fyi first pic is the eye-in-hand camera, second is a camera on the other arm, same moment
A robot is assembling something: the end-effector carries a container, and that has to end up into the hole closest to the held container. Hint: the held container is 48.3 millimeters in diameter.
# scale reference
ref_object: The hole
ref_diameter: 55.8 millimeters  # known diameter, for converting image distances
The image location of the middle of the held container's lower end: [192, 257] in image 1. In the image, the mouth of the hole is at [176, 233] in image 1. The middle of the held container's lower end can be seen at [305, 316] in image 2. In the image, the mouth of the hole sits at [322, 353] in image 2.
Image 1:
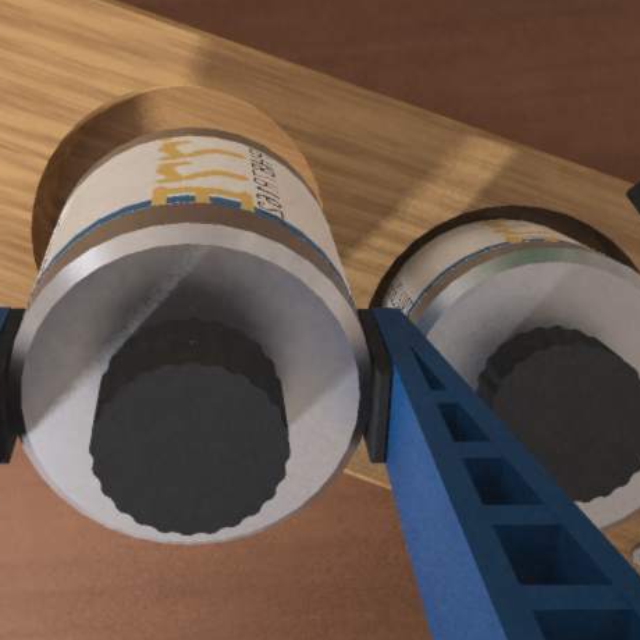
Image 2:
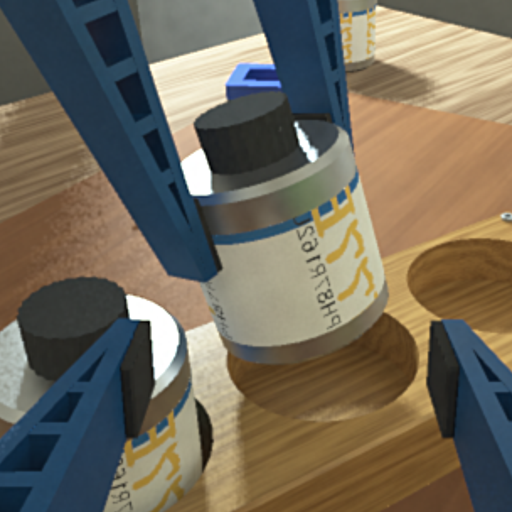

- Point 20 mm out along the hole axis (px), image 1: [164, 247]
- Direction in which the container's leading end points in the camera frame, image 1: [-0.02, -0.34, 0.94]
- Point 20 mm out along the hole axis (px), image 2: [321, 296]
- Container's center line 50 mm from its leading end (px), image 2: [253, 150]
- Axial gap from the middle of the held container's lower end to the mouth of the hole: 14.9 mm
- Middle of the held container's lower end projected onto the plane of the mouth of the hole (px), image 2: [306, 358]
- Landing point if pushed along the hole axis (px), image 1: [200, 246]
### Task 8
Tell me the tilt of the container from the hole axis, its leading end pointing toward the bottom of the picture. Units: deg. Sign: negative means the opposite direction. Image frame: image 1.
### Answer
-14
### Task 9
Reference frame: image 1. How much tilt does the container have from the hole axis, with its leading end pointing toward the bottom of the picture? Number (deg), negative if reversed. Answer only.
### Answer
-14
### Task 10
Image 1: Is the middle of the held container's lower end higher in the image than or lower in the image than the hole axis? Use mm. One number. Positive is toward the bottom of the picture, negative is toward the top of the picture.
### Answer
2.4
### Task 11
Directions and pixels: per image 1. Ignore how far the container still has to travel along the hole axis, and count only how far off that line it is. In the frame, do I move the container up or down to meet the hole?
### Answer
up
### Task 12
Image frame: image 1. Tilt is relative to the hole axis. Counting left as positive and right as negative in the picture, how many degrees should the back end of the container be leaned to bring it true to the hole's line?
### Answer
5°
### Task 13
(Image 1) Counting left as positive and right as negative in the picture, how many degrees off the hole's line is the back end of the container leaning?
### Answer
-5°
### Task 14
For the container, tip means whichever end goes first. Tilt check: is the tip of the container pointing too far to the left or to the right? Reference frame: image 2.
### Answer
right
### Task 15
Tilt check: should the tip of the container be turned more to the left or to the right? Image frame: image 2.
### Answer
left
